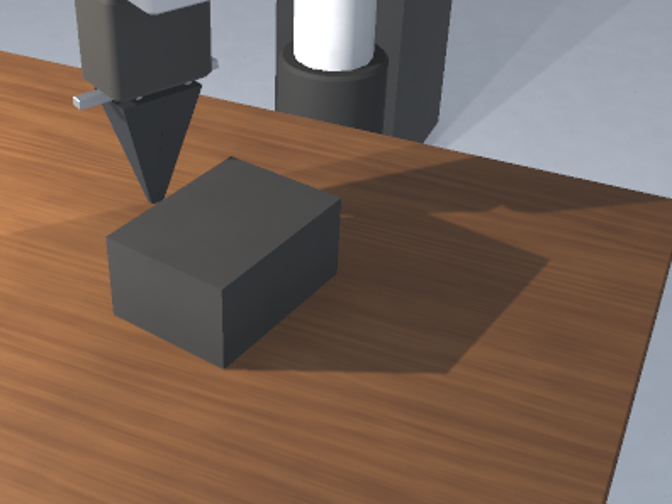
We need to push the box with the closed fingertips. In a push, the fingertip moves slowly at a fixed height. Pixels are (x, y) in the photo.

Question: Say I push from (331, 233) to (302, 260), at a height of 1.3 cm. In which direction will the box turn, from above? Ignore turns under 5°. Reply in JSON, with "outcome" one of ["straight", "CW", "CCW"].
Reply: {"outcome": "CW"}
